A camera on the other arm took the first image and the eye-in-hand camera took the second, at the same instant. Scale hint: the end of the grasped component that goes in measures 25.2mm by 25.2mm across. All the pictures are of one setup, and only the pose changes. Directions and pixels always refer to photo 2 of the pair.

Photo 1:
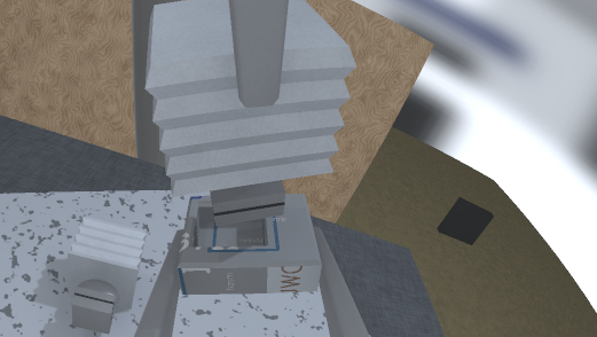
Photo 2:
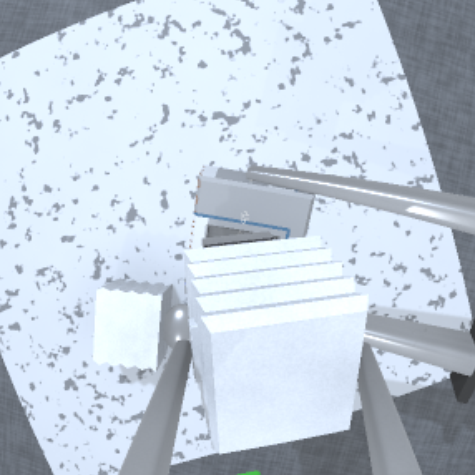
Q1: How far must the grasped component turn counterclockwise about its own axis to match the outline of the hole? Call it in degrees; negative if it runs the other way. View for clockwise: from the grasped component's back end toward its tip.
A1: -10

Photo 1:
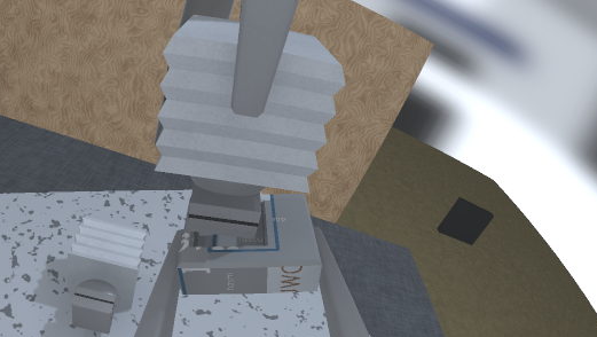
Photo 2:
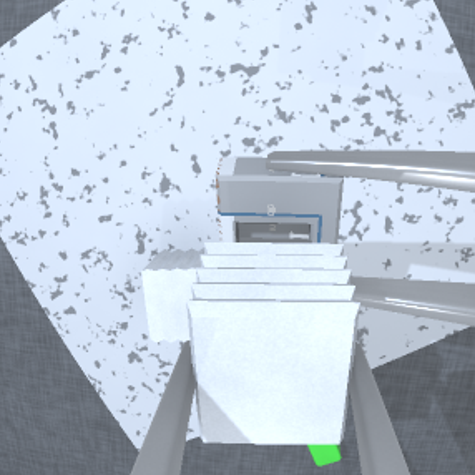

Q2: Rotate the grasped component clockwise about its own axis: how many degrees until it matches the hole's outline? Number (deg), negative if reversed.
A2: 0

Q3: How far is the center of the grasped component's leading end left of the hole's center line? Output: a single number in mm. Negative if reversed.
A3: -1

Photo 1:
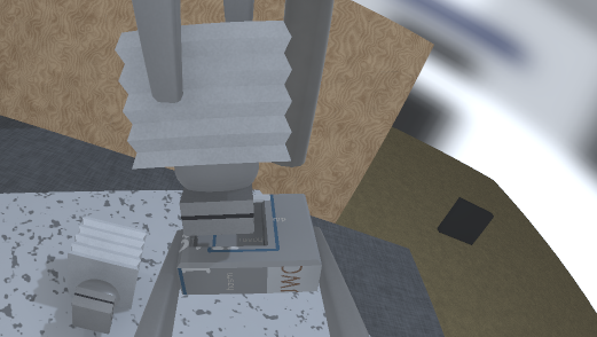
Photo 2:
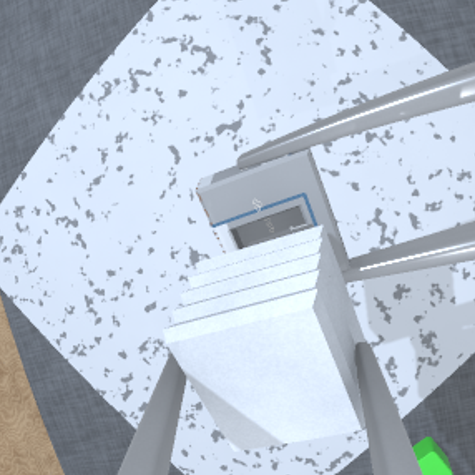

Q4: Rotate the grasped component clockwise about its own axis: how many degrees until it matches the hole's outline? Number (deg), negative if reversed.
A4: 1

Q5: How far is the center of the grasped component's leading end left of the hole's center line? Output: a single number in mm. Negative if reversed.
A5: -6

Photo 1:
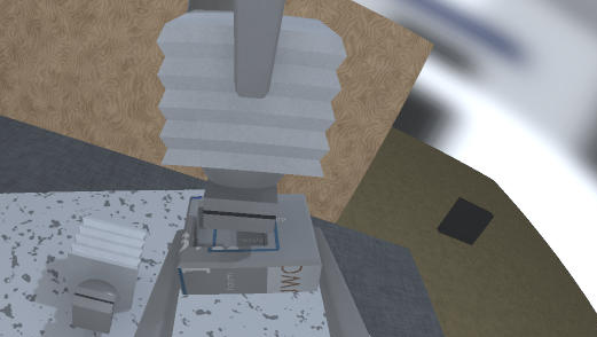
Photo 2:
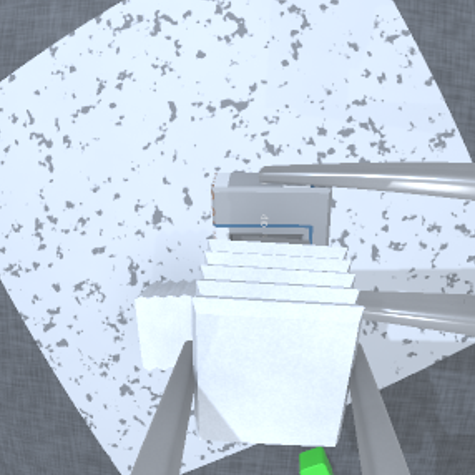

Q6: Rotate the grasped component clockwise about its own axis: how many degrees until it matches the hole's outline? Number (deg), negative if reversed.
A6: -3

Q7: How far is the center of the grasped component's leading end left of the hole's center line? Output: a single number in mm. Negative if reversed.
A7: -3

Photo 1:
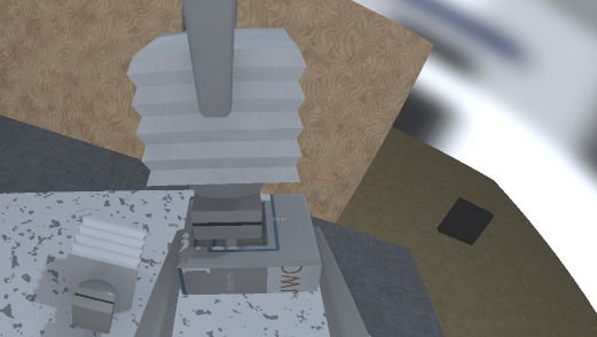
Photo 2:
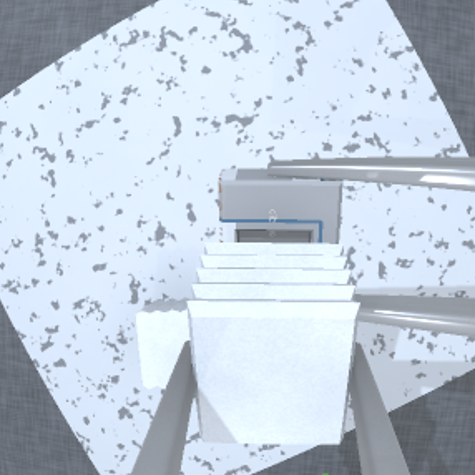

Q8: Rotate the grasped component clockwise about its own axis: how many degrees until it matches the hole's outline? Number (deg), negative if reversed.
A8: 0

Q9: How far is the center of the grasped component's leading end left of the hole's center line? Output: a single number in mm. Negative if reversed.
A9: 0

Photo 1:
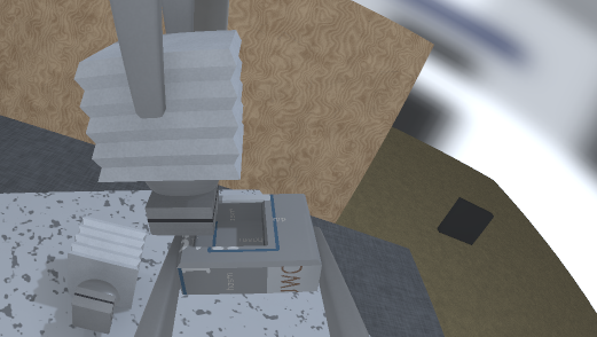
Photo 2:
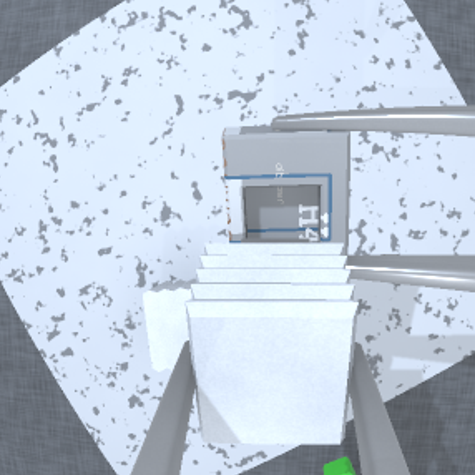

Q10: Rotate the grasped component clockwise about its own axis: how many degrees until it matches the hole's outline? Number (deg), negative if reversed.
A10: -2

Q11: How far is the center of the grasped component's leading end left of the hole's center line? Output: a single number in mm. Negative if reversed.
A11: 3
